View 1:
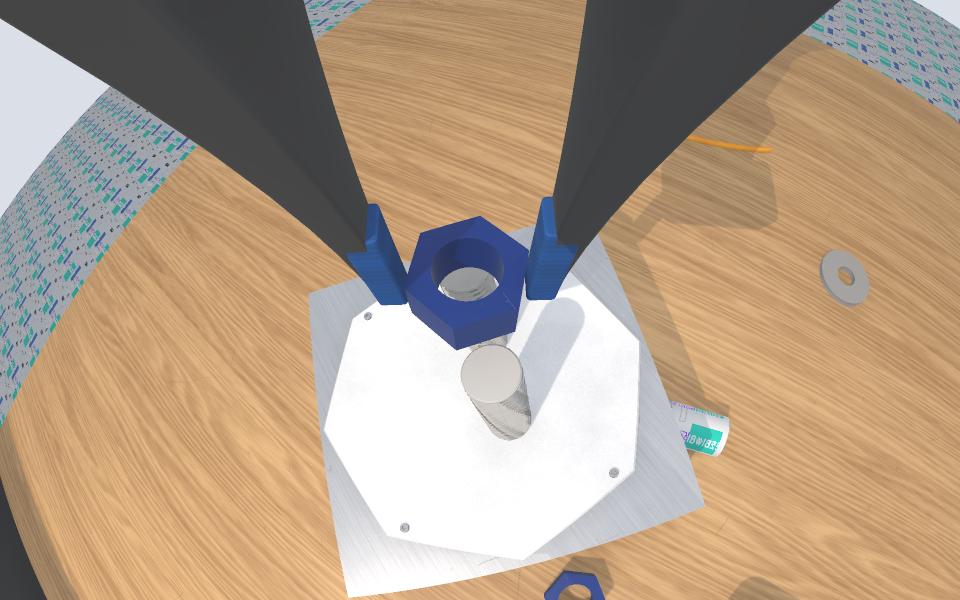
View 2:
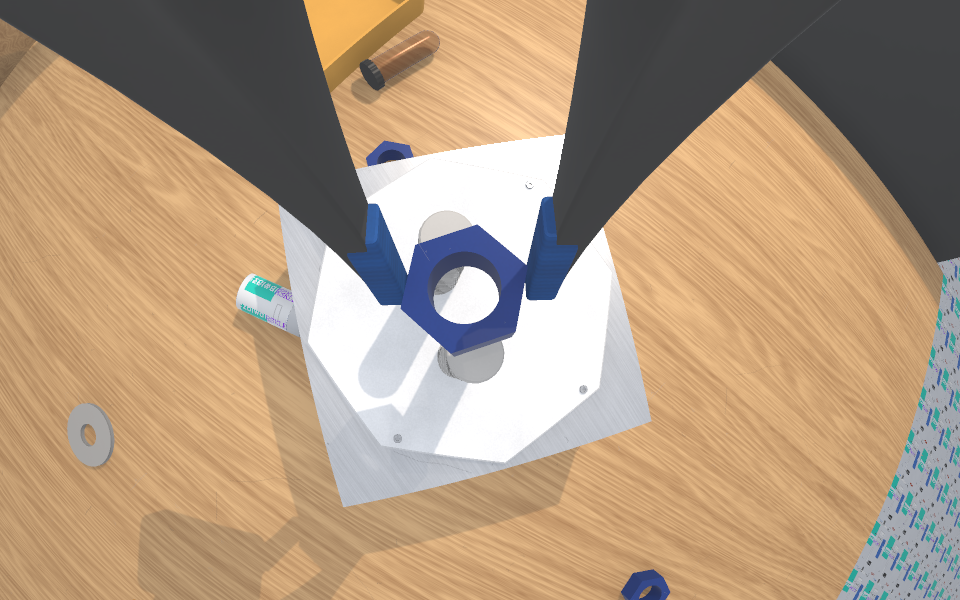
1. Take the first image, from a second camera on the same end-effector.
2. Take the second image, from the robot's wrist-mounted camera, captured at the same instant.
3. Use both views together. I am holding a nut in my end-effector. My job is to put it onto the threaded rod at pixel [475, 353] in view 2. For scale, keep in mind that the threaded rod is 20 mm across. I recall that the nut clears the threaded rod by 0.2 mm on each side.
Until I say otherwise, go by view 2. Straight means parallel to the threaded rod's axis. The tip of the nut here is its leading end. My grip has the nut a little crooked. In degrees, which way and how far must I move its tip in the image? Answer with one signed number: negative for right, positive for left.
8°

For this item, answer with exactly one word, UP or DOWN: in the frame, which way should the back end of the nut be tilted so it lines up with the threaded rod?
DOWN

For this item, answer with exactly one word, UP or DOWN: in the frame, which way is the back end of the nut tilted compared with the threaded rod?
UP

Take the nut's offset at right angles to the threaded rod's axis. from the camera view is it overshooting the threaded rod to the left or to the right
to the left

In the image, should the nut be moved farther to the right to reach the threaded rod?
Yes

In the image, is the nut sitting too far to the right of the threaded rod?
No

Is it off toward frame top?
Yes

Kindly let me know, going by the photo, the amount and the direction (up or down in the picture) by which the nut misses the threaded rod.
Up, 16.9 mm
